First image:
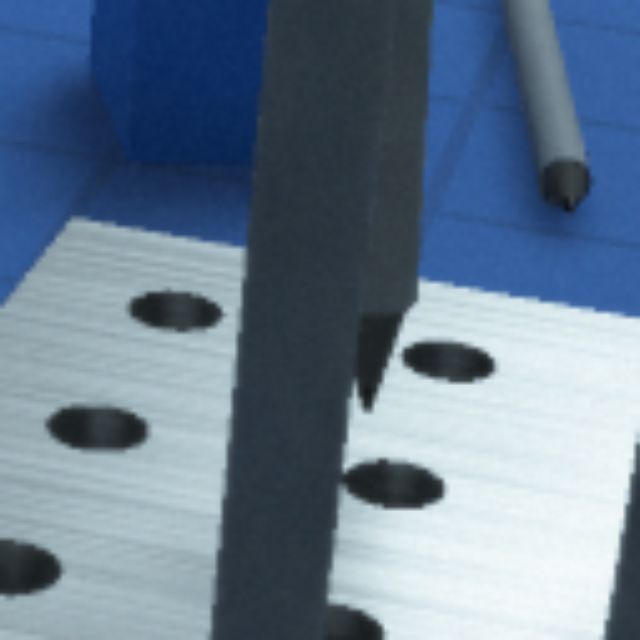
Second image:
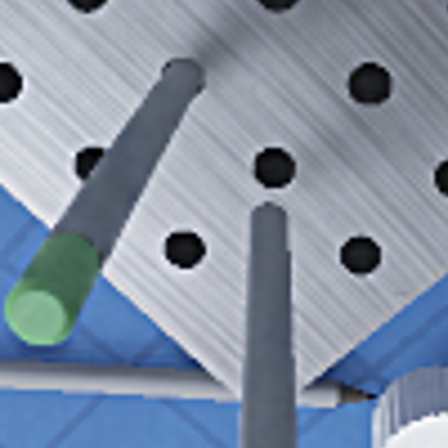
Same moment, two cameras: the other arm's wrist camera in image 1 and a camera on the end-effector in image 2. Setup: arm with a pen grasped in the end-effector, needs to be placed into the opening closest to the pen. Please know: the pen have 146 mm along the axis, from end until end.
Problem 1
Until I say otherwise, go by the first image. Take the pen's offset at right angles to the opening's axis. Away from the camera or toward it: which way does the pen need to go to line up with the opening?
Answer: toward
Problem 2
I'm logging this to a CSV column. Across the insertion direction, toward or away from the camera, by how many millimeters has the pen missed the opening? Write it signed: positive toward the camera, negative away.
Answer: -5.2
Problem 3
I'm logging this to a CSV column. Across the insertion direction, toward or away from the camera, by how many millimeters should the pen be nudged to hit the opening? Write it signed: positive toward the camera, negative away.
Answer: 5.2
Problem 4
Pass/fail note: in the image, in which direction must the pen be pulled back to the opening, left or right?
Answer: Right
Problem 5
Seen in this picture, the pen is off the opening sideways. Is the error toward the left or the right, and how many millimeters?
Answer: Toward the left, 2.9 mm
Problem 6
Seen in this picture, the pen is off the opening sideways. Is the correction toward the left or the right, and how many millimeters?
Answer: Toward the right, 2.9 mm
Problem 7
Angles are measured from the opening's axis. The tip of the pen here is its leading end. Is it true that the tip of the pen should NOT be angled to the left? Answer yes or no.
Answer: no
